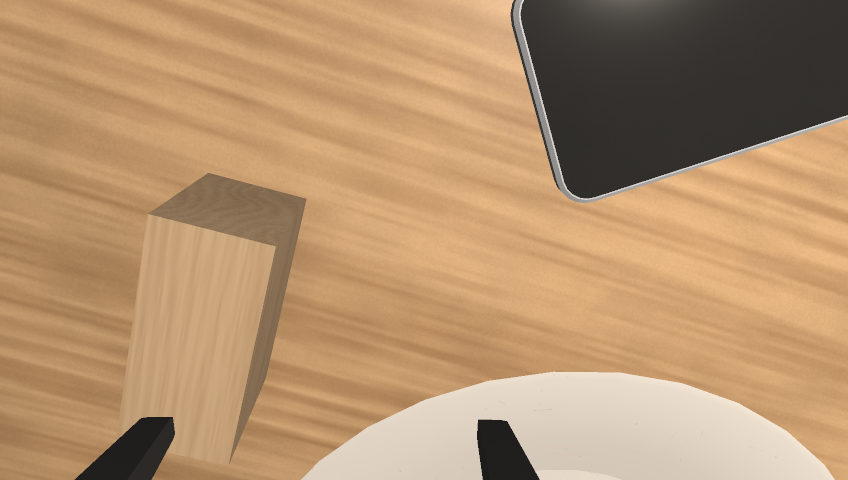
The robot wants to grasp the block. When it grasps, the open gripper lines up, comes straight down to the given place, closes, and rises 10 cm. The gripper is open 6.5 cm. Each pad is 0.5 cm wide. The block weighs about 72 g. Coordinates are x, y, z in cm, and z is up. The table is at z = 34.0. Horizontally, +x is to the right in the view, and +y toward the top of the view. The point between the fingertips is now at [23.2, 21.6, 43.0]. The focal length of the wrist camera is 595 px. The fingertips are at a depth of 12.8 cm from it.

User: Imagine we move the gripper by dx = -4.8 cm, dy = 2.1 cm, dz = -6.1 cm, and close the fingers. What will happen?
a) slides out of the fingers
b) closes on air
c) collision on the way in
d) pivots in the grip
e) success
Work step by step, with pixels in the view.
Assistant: Open fingertips: [78, 241] and [298, 244]
Their height above the table: 2.9 cm
Way in: clear.
The fingers overlap it by 2.0 cm from their tips.
Width at the pads: 3.3 cm
Once gripped, the pads press on it about 5° from head-on.
Weight: about 72 g
Center of mass: [217, 311], 2.6 cm horizontally from the middle of where it's gripped
The pads can hold that.
Answer: e

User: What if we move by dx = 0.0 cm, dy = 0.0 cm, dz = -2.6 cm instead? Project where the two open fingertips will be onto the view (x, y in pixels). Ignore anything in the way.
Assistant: [212, 362] and [467, 365]

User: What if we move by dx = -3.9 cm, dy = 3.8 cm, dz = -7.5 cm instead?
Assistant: [121, 175] and [331, 179]

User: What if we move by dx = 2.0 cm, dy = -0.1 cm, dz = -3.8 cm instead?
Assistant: [298, 343] and [534, 346]

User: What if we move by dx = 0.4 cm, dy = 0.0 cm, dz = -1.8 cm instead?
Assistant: [219, 379] and [486, 382]
